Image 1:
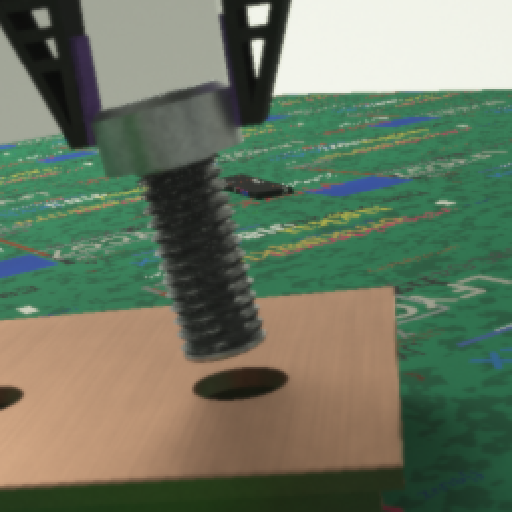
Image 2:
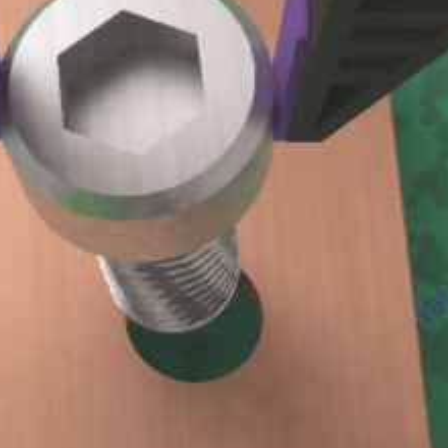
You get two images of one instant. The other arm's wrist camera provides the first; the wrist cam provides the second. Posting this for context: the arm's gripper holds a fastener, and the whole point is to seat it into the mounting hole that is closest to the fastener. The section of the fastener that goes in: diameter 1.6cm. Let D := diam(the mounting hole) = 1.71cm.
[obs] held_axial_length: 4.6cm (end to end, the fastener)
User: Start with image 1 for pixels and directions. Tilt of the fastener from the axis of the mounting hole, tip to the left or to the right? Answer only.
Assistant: right
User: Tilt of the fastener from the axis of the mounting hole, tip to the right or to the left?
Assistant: right
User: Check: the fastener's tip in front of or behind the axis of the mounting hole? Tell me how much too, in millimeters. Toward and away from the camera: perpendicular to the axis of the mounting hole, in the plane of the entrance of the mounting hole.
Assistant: 4.0 mm behind
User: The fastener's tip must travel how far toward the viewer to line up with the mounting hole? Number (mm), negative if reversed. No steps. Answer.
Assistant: 4.0
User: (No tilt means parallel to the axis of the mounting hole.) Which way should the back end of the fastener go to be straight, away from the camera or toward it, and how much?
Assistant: Toward the camera, 2 degrees.
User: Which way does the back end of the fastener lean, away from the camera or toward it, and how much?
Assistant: Away from the camera, 2 degrees.
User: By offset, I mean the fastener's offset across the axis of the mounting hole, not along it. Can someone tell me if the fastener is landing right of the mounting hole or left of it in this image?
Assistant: It's landing left of it.
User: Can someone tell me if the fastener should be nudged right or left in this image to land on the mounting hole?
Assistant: It should be nudged right.
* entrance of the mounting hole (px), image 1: [240, 383]
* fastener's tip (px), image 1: [225, 348]
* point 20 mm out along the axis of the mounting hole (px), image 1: [226, 274]
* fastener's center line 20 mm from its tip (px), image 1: [197, 242]
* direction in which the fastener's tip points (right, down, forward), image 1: [0.25, 0.95, 0.19]
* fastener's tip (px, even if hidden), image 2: [174, 273]
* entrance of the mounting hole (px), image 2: [194, 315]
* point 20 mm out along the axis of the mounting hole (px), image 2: [205, 256]
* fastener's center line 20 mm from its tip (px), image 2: [158, 205]
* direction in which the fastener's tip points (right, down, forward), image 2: [0.11, 0.27, 0.96]
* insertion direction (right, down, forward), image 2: [-0.02, 0.26, 0.97]
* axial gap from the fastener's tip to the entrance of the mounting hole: 5.5 mm
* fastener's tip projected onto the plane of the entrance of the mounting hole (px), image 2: [172, 289]
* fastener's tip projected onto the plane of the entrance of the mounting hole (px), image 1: [229, 377]
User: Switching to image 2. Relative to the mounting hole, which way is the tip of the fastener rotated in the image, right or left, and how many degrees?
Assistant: Right, 7 degrees
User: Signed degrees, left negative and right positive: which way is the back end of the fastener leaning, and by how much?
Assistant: -7°
